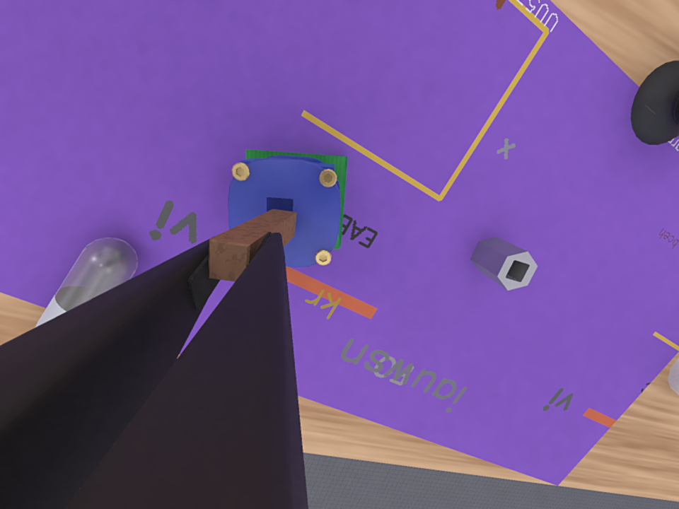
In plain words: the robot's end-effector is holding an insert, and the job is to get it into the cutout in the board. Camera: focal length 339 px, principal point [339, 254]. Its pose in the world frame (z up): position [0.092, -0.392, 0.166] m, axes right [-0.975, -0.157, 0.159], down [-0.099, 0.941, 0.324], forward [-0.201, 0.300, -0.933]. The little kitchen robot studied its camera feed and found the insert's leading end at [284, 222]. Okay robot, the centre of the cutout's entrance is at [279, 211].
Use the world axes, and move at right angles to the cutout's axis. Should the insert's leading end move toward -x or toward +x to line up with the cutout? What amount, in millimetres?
+x, 2.4 mm
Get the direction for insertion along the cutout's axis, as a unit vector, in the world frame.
[-0.15, -0.01, -0.99]
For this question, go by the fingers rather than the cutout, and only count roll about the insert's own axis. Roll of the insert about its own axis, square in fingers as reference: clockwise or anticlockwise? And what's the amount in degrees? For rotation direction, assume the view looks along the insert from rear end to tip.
Clockwise, 11.2°
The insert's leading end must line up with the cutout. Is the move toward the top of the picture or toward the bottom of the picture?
Up
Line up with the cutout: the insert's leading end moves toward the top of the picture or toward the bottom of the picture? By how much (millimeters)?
Up, 3.9 mm
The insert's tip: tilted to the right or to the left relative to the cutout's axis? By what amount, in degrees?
Right, 3.8°
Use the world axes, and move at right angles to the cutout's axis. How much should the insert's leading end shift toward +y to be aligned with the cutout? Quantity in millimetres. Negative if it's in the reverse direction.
-3.5
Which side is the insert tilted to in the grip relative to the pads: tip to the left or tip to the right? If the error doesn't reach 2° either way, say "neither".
neither
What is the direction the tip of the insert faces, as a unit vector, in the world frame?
[-0.23, 0.05, -0.97]
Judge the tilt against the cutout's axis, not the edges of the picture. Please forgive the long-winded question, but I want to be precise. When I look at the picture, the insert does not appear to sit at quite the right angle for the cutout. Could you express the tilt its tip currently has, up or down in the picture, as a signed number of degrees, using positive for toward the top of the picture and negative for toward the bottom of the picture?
-4.1°
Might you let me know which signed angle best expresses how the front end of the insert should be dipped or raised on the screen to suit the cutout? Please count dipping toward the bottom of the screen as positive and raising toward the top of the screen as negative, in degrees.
-4.1°
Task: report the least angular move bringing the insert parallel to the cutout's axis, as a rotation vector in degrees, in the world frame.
[-3, -4, 1]
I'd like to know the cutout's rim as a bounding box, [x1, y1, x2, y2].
[266, 197, 293, 224]
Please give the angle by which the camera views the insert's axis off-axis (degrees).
15.6°
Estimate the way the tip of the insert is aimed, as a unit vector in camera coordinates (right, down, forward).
[0.06, -0.25, 0.97]
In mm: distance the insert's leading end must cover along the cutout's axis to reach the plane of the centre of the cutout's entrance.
Can't tell exactly when looking along the axis: roughly 0 to 12 mm. A look from the side would settle it.
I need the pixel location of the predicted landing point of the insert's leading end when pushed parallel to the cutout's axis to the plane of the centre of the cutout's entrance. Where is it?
[284, 220]
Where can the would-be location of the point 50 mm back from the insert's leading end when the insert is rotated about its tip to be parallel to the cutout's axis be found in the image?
[253, 269]
